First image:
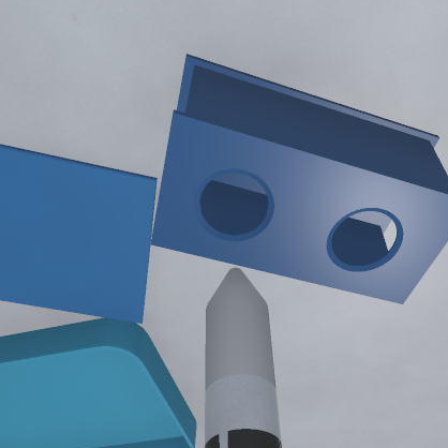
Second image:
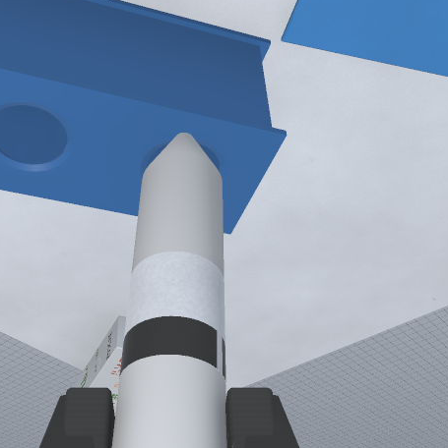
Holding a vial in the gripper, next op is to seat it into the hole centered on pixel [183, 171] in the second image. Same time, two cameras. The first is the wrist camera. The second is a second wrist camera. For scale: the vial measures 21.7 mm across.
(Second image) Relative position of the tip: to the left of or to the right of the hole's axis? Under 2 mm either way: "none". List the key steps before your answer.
Tip at (184, 139), hole at (183, 171)
Gap along the axis ≈ 9.0 mm
Pushed straight in, it lands at (183, 119)
Its miss has a component of 1.6 px right
Scale that way ≈ 3.21 px/mm
Offset = 1.6 / 3.21 = 0.5 mm
Answer: none

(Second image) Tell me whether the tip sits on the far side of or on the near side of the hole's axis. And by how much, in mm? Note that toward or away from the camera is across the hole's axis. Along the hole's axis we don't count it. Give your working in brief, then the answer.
The second image: tip at (184, 139), hole at (183, 171)
The first image: tip at (235, 273), hole at (234, 207)
Let g be the gap along the axis, d the offset away from the second image's camera, and s the offset to the right in the second image
s ≈ 0.5 mm
In the second image it looks -9.2 mm out along the axis: 0.7 g + 0.72 d = -9.2
In the first image it looks 23.1 mm out along the axis: 0.52 g - 0.85 d + 0.07 s = 23.1
Solving: g = 9.1 mm, d = -21.6 mm
Answer: near side, 21.6 mm

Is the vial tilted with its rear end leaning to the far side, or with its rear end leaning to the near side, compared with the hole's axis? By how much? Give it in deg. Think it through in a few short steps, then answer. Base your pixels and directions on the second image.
If it were straight, the vial would be seen about 41° from end-on
It's seen about 37° from end-on
Its rear end leans 41 - 37 = 4° to the near side, so its tip points to the far side
Answer: near side, 4 degrees

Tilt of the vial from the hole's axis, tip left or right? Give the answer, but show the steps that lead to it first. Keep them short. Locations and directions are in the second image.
Tip at (184, 139)
50 mm back along its center line: (178, 269)
If it were straight, that would be at (187, 278)
The difference has a component of 9.0 px left
At about 4.17 px/mm, that's 9.0 / 4.17 = 2.2 mm
Its rear end leans asin(2.2 / 50) = 3° that way, so its tip points right
Answer: right

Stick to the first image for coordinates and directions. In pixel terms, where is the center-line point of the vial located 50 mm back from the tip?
(240, 383)

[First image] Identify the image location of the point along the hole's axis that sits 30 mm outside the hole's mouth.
(232, 260)

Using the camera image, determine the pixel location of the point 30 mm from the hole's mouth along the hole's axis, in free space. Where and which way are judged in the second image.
(184, 242)

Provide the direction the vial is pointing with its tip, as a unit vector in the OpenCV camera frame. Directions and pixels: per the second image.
[0.05, -0.72, 0.69]

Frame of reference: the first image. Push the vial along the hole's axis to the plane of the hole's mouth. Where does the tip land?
(235, 258)

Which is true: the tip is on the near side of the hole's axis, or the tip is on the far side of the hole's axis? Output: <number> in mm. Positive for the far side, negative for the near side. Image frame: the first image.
21.5

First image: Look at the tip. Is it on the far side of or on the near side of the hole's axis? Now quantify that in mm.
far side, 21.5 mm

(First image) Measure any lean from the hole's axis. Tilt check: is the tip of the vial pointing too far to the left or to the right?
left

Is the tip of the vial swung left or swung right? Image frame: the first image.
It's swung left.

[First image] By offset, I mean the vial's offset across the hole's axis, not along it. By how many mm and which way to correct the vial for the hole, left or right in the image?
1.1 mm left
